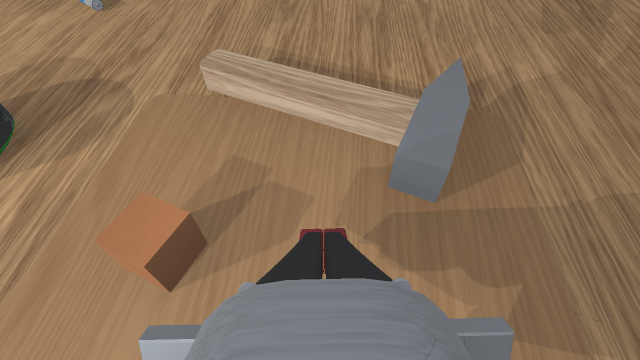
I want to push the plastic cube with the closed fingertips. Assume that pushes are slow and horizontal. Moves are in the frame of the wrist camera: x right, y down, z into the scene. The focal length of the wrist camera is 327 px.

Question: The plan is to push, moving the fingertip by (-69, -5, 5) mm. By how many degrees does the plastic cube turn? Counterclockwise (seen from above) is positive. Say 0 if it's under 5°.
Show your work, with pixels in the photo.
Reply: The push goes from (323, 241) to (166, 228).
In the photo, it goes mostly left.
The center of mass is at (156, 242). Projected to the push's height, it's at (152, 237).
The push's line passes above the center of mass.
Pushing left, above the center of mass, turns it counterclockwise.
Answer: 26
